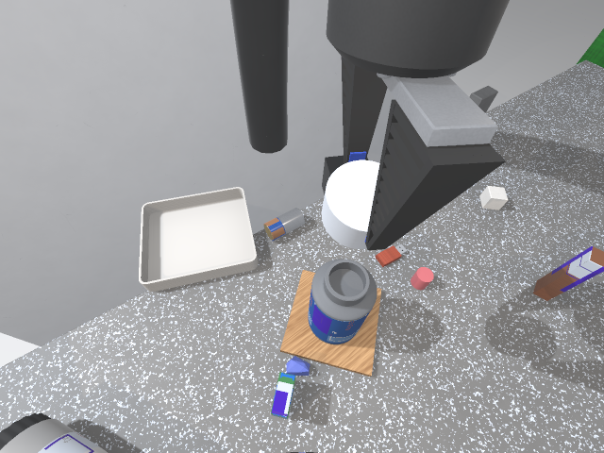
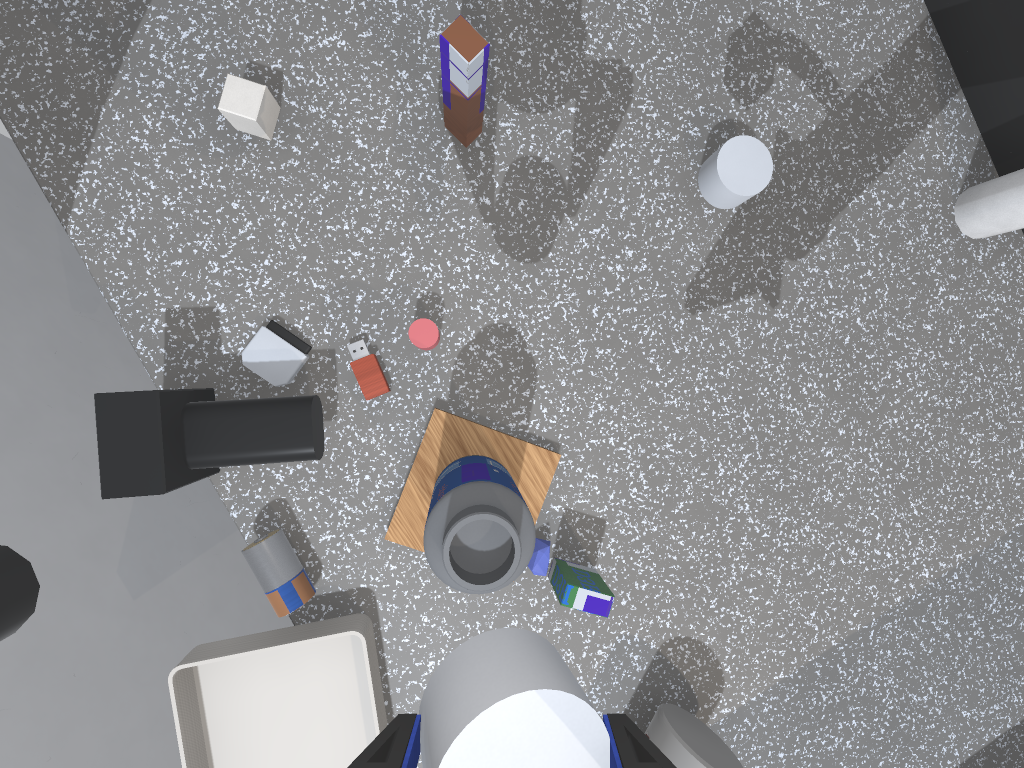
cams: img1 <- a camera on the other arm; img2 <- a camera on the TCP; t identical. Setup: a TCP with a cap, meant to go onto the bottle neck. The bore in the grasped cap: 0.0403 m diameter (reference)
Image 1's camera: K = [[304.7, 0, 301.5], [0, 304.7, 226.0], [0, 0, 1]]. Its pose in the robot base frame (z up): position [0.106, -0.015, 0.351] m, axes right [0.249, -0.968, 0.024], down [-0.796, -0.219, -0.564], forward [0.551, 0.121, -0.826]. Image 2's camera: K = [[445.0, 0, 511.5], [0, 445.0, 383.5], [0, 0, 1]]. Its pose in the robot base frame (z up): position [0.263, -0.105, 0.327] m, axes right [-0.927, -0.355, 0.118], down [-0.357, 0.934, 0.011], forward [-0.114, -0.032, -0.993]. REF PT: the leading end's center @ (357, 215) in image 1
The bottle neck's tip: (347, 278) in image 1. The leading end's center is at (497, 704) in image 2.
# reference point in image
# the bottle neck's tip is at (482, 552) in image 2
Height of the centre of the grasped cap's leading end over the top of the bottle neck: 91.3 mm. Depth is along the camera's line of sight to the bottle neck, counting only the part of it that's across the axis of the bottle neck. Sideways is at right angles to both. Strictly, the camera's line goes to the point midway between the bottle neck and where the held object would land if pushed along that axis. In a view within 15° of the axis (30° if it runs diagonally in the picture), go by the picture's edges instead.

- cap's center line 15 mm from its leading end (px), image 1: (362, 203)
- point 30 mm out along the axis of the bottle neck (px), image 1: (353, 262)
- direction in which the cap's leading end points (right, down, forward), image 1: [-0.03, 0.41, 0.91]
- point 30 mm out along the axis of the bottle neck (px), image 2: (486, 580)
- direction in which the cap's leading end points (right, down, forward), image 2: [-0.29, -0.03, 0.96]
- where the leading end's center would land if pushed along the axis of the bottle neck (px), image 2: (481, 567)
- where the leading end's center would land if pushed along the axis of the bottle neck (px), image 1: (338, 279)
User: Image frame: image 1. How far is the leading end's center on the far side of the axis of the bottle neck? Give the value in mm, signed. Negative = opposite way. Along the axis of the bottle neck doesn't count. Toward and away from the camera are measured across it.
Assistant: -2.9
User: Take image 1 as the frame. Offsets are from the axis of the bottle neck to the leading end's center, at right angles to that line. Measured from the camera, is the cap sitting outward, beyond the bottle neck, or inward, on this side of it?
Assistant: Inward
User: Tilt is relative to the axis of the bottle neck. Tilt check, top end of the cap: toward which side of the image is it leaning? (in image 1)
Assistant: Right
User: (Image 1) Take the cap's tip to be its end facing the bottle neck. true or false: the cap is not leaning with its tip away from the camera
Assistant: false
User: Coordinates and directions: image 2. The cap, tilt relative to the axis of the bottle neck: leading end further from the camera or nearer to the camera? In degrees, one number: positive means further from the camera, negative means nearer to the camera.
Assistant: -2
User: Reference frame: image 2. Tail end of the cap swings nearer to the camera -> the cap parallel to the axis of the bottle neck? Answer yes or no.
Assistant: yes
